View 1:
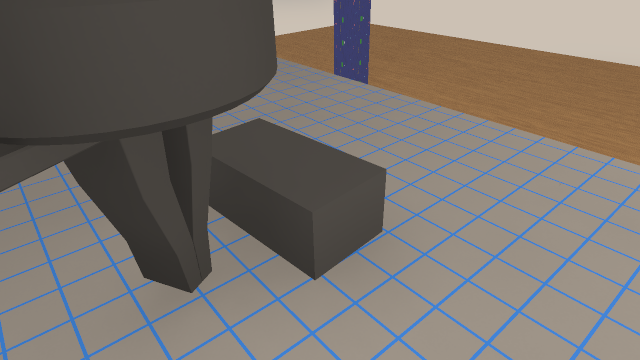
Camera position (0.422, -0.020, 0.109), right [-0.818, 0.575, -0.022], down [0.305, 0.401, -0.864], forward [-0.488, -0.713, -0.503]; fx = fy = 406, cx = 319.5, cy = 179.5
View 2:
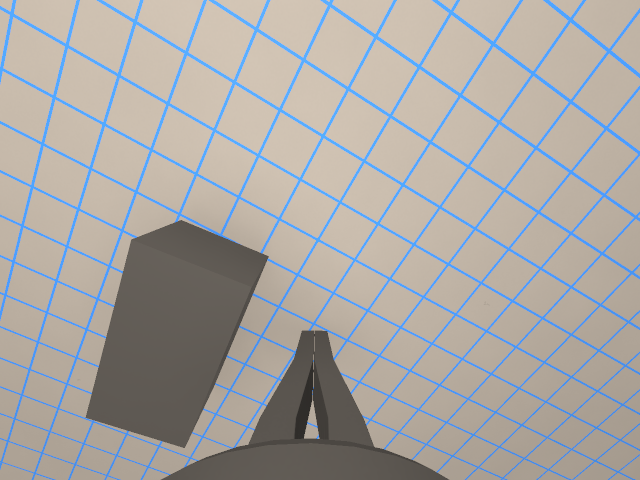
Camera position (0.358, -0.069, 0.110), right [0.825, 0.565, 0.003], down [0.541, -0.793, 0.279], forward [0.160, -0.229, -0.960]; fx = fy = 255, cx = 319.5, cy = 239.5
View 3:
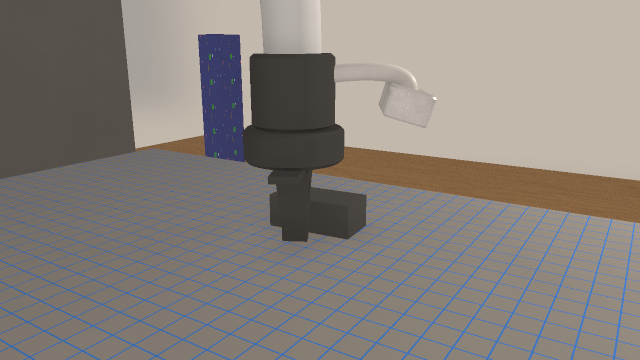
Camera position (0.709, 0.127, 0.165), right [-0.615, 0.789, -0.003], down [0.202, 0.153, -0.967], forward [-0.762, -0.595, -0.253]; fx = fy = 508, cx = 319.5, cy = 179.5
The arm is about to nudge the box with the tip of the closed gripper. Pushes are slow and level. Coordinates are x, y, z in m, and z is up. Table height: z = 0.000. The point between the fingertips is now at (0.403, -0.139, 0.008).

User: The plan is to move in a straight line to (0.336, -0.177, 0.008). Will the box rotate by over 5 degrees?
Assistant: Yes

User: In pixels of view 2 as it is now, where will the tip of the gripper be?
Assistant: (149, 338)

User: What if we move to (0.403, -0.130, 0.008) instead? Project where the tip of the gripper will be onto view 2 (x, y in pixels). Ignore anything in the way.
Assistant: (324, 336)
